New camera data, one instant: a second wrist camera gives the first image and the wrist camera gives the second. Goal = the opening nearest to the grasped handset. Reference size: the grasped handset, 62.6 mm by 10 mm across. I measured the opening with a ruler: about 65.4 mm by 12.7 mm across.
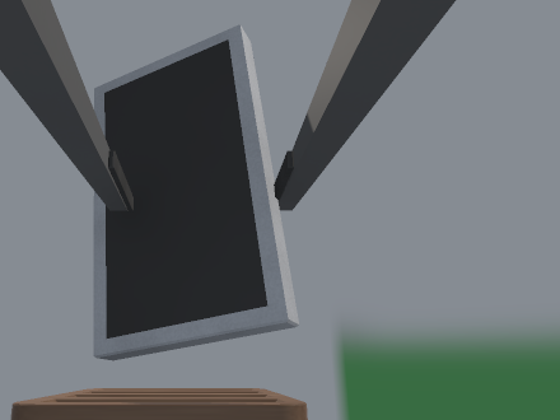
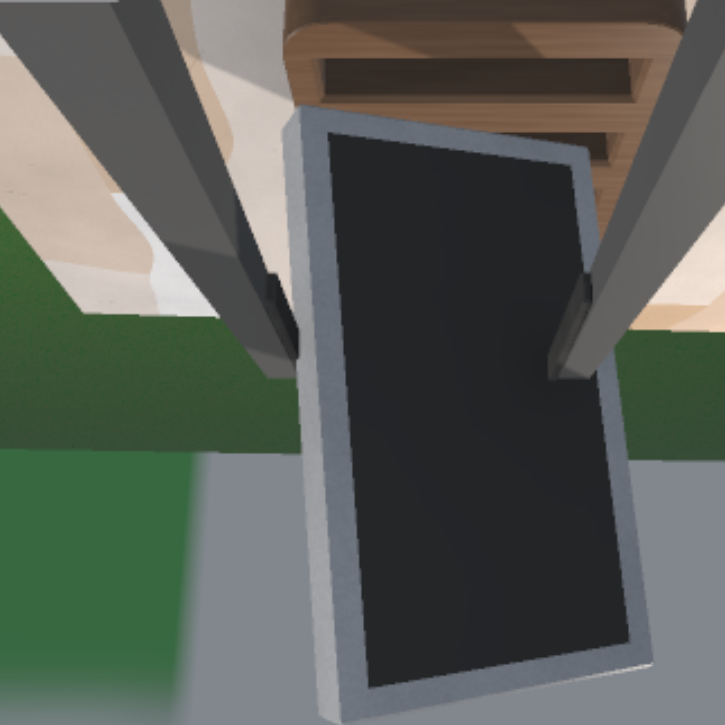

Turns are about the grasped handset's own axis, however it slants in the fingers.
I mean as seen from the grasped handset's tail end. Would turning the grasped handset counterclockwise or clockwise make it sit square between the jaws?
Counterclockwise
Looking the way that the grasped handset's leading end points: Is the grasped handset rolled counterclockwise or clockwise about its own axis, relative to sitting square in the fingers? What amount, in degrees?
Clockwise, 27 deg
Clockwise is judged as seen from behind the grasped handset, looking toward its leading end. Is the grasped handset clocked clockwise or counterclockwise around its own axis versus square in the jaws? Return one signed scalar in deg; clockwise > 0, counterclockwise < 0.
27
